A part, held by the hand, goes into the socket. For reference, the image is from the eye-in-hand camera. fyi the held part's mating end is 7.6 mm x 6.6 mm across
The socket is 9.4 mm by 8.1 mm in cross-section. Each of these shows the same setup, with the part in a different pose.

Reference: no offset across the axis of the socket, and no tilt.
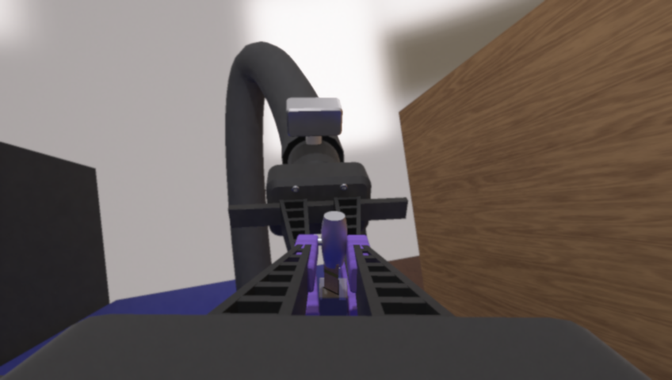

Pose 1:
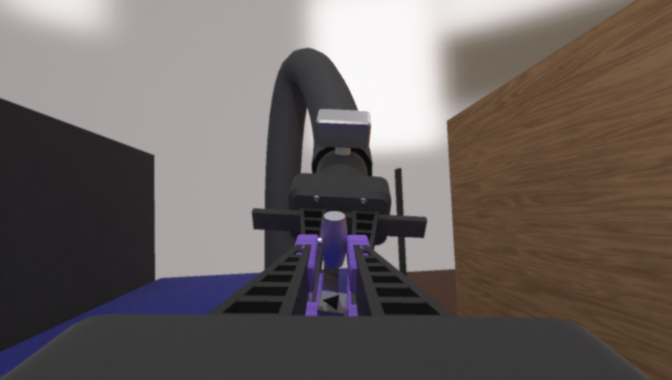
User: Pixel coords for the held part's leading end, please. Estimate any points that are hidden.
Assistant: (333, 287)
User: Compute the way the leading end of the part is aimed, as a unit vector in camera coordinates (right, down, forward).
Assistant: [-0.01, 0.81, 0.58]

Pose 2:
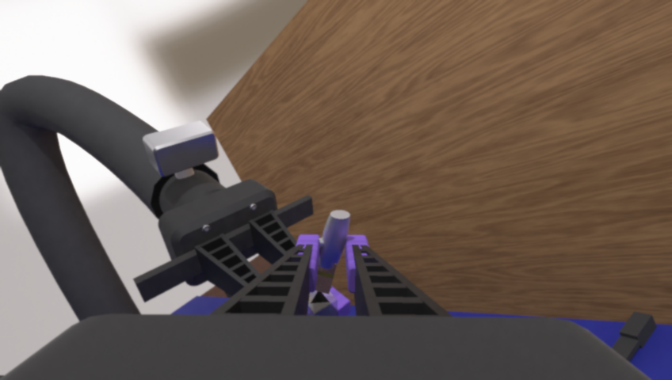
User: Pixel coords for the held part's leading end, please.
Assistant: (321, 288)
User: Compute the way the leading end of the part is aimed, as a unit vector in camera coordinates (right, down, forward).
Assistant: [-0.19, 0.83, 0.52]

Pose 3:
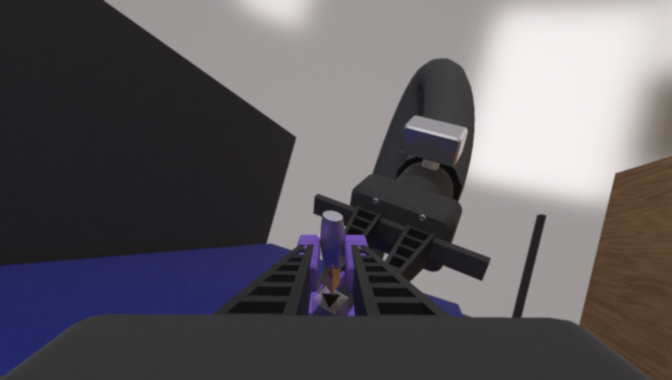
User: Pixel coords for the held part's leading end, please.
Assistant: (331, 287)
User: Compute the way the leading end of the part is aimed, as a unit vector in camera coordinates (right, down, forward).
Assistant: [-0.01, 0.81, 0.58]

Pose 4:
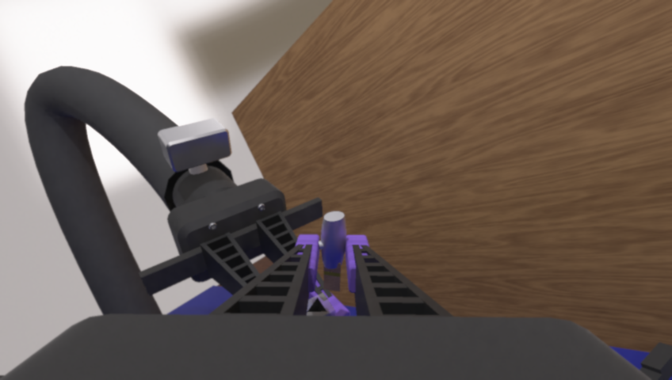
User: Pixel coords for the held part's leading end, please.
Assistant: (332, 286)
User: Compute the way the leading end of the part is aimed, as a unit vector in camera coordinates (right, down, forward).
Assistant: [-0.02, 0.81, 0.59]
